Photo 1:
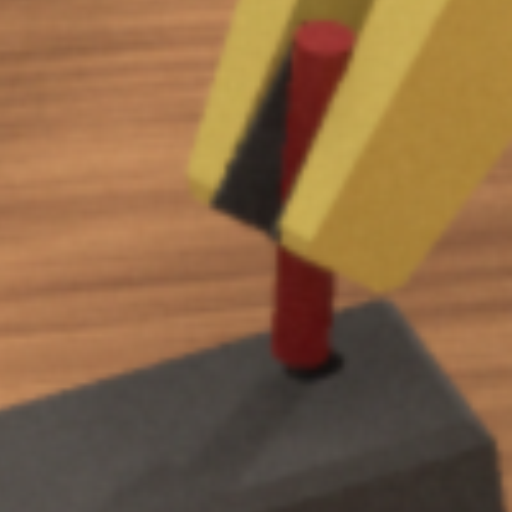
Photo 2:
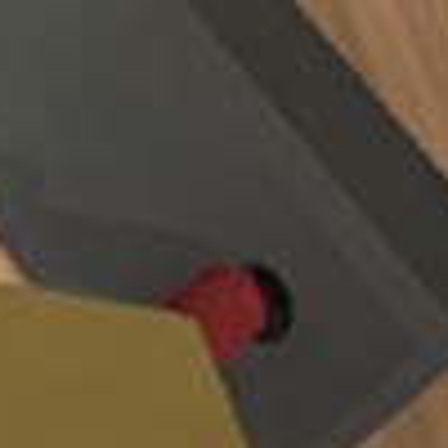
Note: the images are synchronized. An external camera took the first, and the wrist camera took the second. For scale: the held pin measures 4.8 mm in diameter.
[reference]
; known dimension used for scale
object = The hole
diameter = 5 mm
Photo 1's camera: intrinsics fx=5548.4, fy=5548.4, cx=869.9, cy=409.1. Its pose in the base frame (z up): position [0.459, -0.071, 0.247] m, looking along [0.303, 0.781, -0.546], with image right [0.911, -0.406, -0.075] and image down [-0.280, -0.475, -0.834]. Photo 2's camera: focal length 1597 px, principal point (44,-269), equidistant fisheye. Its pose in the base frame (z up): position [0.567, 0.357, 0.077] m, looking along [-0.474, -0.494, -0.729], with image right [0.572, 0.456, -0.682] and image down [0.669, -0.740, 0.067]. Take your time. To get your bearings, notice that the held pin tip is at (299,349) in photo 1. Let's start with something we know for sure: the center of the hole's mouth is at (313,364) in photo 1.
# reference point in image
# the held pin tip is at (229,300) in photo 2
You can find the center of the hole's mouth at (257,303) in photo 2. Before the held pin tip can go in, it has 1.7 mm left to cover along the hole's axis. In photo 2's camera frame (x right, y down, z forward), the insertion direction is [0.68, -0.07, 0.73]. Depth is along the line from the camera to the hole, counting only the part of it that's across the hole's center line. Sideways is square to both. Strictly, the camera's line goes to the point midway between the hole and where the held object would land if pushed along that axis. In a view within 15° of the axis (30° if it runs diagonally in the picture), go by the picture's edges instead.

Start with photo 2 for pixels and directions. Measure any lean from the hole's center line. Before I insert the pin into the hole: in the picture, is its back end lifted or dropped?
Dropped
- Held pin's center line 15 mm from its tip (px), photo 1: (312,195)
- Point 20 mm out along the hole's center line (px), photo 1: (280,150)
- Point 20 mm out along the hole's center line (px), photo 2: (5,438)
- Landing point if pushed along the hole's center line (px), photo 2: (247,289)
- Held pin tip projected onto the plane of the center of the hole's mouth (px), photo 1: (302,367)
